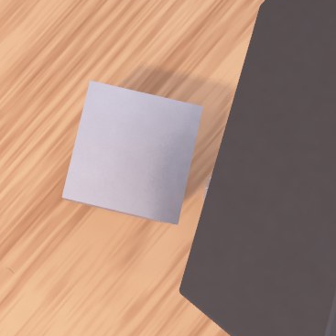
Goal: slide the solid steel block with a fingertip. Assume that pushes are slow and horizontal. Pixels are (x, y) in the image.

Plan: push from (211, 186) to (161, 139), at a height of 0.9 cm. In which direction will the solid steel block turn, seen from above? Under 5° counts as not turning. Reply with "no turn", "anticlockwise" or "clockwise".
anticlockwise
